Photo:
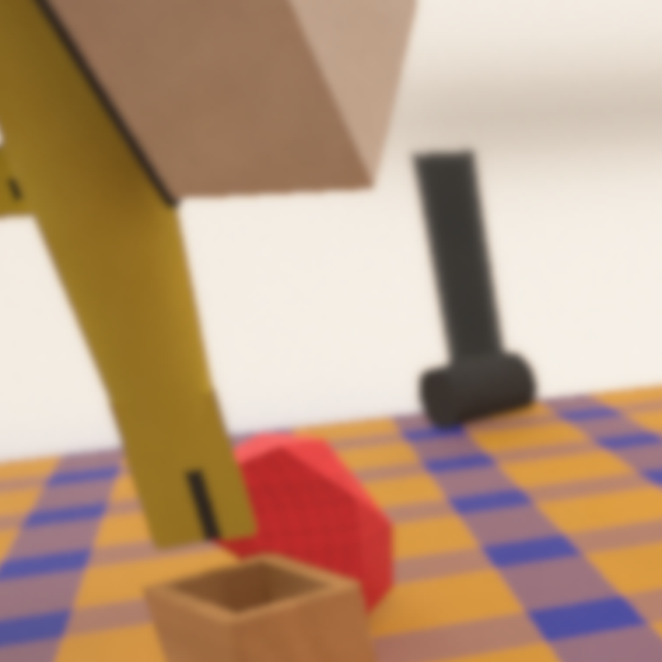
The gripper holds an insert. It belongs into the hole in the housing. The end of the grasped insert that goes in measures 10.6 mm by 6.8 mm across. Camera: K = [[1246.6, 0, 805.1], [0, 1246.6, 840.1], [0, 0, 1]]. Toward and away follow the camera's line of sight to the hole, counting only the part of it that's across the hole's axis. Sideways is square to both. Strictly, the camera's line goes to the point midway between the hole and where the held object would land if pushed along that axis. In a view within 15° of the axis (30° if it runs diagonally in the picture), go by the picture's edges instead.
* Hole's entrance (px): (249, 585)
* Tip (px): (202, 528)
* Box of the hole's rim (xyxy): [165, 560, 335, 614]
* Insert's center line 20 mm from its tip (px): (112, 230)
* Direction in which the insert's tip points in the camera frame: [0.07, 0.88, 0.47]
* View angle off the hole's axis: 75°
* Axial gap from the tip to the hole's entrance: 3.1 mm
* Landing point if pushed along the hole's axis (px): (214, 569)
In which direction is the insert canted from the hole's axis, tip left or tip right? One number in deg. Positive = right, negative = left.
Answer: 1
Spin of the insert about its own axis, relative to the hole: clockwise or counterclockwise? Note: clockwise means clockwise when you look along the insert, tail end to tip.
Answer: Clockwise
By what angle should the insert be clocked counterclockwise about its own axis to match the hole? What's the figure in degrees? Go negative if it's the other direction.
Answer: 21
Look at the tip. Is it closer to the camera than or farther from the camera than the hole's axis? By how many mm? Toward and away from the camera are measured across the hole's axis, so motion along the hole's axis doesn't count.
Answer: 6.1 mm farther
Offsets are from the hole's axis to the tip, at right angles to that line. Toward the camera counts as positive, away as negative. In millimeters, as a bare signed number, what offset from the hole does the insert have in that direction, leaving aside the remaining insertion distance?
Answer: -6.1
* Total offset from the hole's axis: 6.4 mm
